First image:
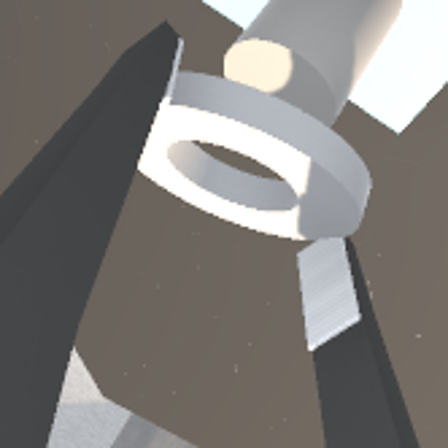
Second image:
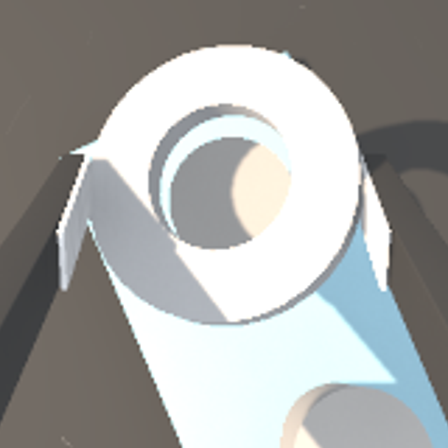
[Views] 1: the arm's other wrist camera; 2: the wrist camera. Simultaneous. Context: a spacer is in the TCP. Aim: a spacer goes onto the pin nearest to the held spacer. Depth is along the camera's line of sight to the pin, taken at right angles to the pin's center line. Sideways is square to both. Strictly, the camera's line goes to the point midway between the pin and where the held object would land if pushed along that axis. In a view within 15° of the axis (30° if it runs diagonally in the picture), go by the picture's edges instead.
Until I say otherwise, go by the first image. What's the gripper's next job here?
Tilt the spacer's rear end 12.0 degrees left and 9.3 degrees closer to the camera, pivoting on its leading end. Move the spacer 1 mm left. Then slide it straight on.
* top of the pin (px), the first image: [278, 89]
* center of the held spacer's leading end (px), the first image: [244, 145]
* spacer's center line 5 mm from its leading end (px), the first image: [234, 169]
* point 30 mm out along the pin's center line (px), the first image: [198, 201]
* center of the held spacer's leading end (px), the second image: [228, 184]
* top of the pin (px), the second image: [232, 199]
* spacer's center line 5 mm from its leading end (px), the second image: [221, 176]
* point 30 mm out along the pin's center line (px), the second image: [234, 165]
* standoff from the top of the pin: 15 mm
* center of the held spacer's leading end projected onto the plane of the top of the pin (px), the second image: [227, 199]
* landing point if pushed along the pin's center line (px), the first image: [281, 93]
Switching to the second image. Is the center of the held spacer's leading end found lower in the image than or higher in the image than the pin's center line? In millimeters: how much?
0 mm
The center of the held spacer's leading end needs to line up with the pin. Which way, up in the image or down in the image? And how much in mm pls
0 mm
